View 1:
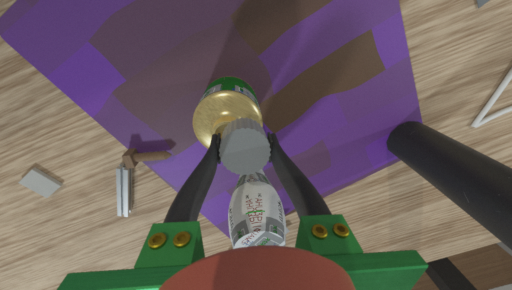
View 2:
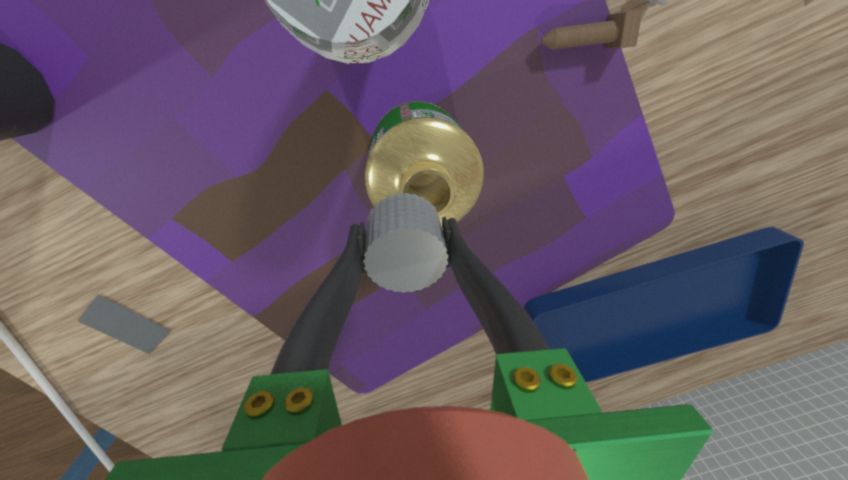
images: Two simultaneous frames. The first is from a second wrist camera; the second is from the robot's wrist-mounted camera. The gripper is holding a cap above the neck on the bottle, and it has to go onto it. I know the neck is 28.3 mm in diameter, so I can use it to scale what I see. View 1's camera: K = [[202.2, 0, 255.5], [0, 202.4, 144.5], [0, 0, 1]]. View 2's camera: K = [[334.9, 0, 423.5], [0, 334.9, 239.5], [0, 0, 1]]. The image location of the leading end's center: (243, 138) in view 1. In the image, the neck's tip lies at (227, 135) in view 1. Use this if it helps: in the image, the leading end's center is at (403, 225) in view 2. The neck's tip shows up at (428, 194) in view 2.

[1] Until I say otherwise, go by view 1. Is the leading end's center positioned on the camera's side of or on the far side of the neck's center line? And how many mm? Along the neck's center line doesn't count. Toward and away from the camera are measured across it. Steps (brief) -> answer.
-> View 1: leading end at (243, 138), neck at (227, 135)
View 2: leading end at (403, 225), neck at (428, 194)
Let g be the gap along the axis, d the offset away from view 1's camera, and s the offset to the right in view 1
s ≈ 14.0 mm
In view 1 it looks 1.1 mm out along the axis: 0.45 g + 0.89 d - 0.08 s = 1.1
In view 2 it looks 11.0 mm out along the axis: 0.38 g - 0.9 d - 0.23 s = 11.0
Solving: g = 19.7 mm, d = -7.5 mm
So: Camera's side, 7.5 mm
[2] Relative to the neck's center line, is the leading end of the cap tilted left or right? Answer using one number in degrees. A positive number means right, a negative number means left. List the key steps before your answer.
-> Leading end at (243, 138)
20 mm back along its center line: (244, 148)
If it were straight, that would be at (244, 151)
The difference has a component of 0.2 px left
At about 1.39 px/mm, that's 0.2 / 1.39 = 0.1 mm
Its tail end leans asin(0.1 / 20) = 0° that way
So: 0
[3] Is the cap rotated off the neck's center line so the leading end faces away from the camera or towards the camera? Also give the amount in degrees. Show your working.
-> If it were straight, the cap would be seen about 27° from end-on
It's seen about 20° from end-on
Its tail end leans 27 - 20 = 7° towards the camera, so its leading end points away from the camera
So: Away, 7°
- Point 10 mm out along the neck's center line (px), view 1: (227, 141)
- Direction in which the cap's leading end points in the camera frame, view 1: [-0.08, -0.37, 0.93]
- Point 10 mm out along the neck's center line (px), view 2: (430, 202)
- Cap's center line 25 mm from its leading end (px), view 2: (406, 258)
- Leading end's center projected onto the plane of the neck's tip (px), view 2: (402, 208)
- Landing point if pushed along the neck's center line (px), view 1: (243, 128)
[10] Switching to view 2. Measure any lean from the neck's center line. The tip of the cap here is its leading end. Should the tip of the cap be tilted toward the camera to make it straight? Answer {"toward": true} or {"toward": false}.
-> {"toward": false}
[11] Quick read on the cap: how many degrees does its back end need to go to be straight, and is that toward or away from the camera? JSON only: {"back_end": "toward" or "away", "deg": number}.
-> {"back_end": "toward", "deg": 7}
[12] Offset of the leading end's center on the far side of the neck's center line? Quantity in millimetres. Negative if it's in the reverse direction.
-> +5.5
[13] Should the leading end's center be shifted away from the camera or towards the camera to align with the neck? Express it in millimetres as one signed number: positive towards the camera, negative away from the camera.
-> +5.5
